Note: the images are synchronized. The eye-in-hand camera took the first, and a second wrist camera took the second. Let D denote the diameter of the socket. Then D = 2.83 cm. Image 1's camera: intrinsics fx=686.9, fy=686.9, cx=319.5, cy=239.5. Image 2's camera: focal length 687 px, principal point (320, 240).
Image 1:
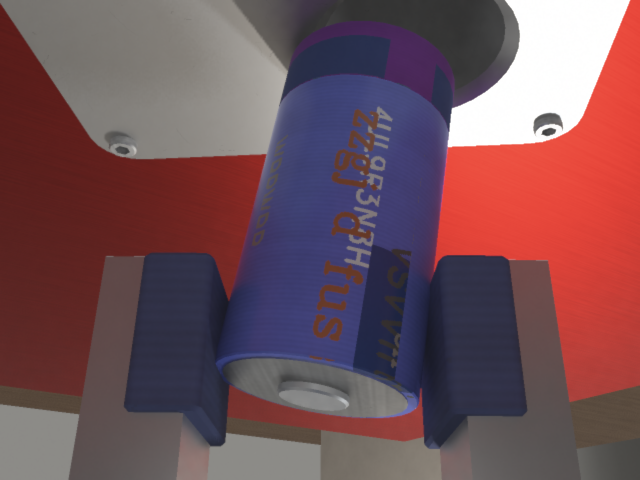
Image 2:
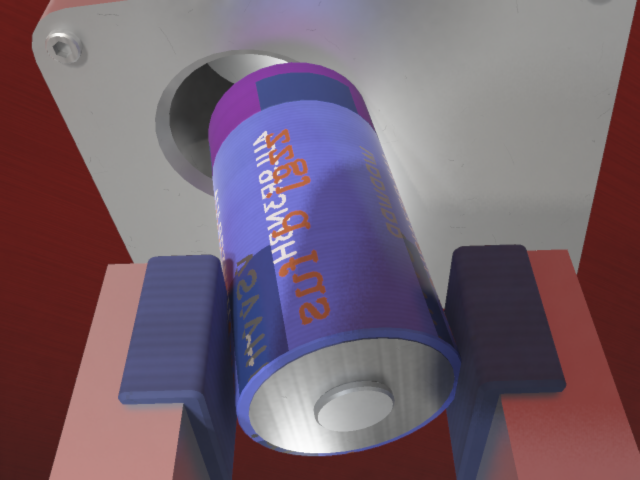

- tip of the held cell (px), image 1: (371, 80)
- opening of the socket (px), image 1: (413, 53)
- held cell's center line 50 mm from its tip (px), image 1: (314, 390)
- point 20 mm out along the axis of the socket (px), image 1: (419, 162)
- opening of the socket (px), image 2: (252, 135)
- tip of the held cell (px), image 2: (289, 131)
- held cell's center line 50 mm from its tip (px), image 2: (353, 401)
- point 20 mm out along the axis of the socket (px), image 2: (244, 218)
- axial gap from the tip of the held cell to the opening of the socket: 3 mm
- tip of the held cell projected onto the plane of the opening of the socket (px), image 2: (289, 120)
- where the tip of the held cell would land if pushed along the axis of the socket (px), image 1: (370, 65)

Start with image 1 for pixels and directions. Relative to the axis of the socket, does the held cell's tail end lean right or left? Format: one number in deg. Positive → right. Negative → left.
-9

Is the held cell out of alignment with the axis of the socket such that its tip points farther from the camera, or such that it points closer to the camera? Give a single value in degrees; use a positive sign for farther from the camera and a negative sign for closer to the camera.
2

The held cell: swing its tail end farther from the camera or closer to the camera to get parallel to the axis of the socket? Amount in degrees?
farther, 2°

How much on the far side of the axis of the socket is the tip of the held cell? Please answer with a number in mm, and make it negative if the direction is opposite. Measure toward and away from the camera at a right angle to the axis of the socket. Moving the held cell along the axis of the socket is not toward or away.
2

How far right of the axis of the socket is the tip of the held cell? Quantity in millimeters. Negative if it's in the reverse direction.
-7

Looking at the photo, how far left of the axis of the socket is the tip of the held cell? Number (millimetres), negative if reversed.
7

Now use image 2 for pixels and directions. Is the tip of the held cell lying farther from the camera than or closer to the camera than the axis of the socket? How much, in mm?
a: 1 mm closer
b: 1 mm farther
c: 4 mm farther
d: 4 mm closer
d

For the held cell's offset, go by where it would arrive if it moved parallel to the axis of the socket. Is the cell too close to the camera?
Yes.

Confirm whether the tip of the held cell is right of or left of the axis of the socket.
right
